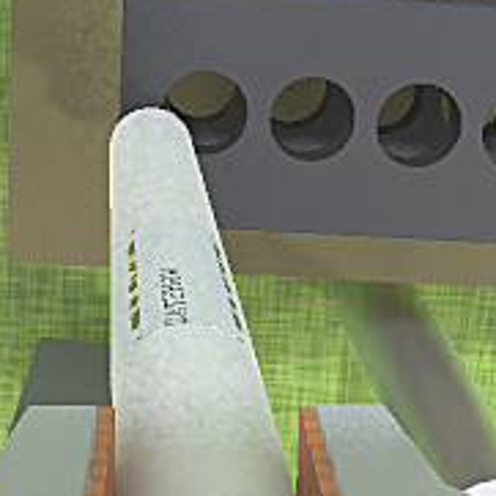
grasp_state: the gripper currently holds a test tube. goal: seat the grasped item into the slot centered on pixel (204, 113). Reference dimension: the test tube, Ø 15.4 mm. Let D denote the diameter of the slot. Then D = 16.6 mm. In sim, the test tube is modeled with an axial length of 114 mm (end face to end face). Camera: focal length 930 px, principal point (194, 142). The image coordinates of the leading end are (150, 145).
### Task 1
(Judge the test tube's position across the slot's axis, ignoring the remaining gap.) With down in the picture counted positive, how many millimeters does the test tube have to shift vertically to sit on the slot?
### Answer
-5.9 mm
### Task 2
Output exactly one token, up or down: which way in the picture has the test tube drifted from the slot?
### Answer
down
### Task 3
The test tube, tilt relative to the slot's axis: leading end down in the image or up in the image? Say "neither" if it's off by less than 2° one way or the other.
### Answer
Up
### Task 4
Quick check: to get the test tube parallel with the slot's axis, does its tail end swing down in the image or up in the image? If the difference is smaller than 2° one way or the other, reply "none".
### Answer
Up
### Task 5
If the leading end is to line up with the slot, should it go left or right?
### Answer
Right
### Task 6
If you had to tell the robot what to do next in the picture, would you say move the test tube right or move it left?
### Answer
I'd say move it right.
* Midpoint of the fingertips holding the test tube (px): (206, 489)
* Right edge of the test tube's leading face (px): (186, 145)
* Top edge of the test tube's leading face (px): (150, 110)
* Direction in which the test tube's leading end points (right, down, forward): [-0.09, -0.29, 0.95]
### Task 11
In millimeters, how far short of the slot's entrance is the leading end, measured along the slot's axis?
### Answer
Unclear when looking along the axis: probably 0 to 18 mm. A side view would settle it.
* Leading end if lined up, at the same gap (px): (205, 115)
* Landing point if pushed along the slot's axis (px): (150, 143)
